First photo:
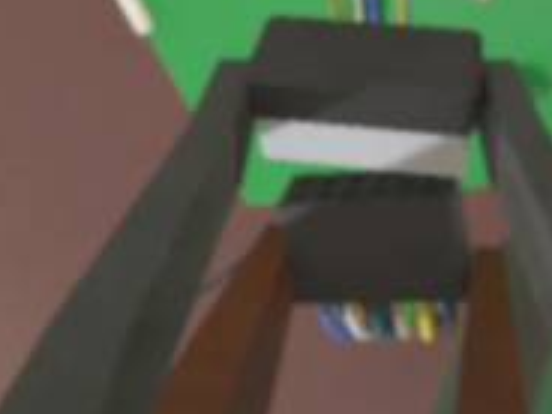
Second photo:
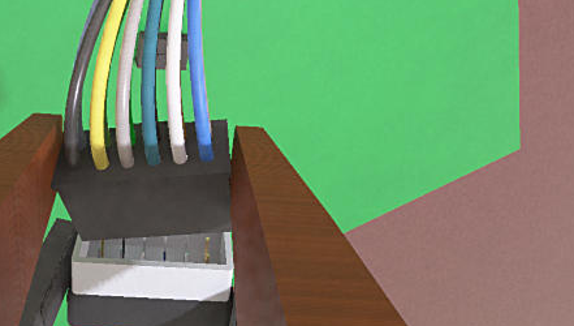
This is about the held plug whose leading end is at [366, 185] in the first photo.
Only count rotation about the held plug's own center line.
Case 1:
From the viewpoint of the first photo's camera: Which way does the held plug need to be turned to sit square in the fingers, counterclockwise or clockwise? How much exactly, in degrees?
counterclockwise, 2°
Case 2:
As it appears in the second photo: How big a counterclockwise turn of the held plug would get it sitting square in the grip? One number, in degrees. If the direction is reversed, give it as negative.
-2
